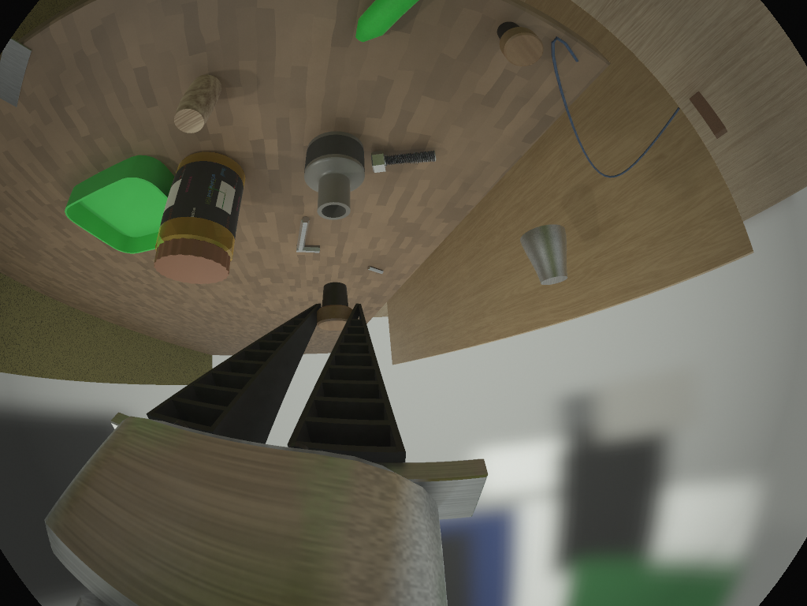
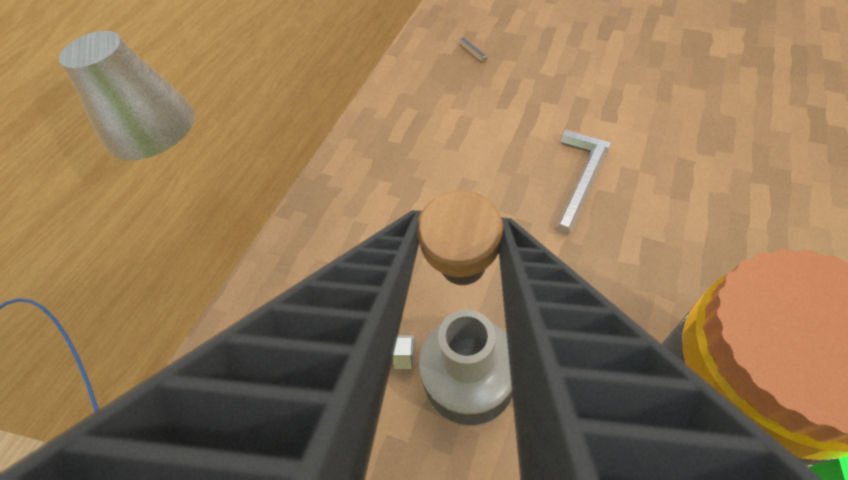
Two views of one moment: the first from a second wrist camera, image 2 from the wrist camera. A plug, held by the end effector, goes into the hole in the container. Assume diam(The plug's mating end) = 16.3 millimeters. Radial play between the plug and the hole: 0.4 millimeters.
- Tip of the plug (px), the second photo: (462, 263)
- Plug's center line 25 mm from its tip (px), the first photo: (335, 325)
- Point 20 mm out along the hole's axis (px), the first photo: (333, 236)
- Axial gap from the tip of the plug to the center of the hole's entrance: 55 mm
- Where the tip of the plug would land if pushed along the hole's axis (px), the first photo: (334, 212)
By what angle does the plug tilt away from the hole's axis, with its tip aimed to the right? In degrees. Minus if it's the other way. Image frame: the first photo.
1
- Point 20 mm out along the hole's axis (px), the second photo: (465, 314)
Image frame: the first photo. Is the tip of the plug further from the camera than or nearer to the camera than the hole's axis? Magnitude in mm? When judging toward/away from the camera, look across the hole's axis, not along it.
Further, 1 mm
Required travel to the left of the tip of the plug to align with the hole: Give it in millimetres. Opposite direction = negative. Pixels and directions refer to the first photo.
0
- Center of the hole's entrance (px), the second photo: (466, 335)
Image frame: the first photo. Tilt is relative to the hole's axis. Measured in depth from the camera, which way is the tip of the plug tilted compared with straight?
Away from the camera
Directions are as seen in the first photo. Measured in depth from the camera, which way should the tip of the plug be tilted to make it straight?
Toward the camera
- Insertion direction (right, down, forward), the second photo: [0.10, 0.55, 0.83]
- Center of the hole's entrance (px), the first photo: (333, 211)
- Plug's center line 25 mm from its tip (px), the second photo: (459, 225)
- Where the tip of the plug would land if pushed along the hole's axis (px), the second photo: (466, 332)
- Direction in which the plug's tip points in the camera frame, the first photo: [-0.09, -0.93, 0.36]
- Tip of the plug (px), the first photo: (335, 287)
